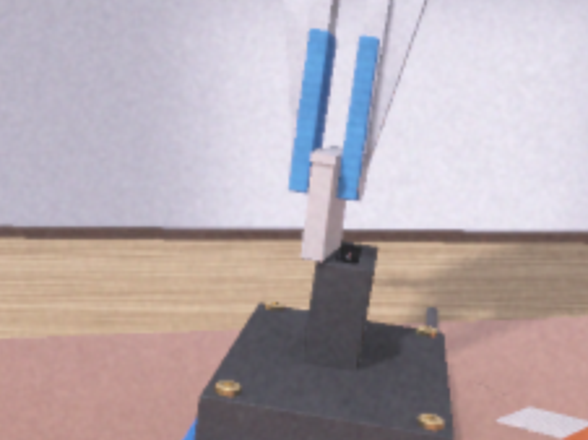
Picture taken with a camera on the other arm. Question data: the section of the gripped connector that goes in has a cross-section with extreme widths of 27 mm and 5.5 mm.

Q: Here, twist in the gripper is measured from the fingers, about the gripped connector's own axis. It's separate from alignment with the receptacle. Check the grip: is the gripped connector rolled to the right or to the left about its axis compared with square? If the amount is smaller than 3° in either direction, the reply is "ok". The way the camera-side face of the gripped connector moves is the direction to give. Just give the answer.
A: ok

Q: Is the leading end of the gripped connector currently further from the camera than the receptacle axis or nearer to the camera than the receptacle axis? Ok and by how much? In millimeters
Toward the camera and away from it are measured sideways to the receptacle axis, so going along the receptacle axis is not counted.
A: Unclear from this view: somewhere between 9.0 mm nearer and 7.0 mm further. I'd look again from closer, or from another side.

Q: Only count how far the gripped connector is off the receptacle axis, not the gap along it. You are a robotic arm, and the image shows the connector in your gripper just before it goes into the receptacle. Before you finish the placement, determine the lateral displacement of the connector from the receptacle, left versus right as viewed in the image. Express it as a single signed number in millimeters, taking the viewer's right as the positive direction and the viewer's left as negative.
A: -7.1 mm

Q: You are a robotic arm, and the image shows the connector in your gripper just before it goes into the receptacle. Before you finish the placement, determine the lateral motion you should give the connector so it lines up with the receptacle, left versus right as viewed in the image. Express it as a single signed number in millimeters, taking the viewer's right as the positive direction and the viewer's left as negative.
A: +7.1 mm
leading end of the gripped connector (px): [321, 252]
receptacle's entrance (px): [349, 253]
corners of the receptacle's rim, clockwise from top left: [341, 243], [362, 246], [357, 264], [333, 261]
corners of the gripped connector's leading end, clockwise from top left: [300, 258], [320, 243], [340, 246], [321, 262]
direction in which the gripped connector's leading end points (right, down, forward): [-0.13, 0.94, 0.31]
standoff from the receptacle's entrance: 0.2 mm
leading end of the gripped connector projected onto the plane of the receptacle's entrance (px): [321, 253]
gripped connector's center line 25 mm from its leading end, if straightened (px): [335, 153]
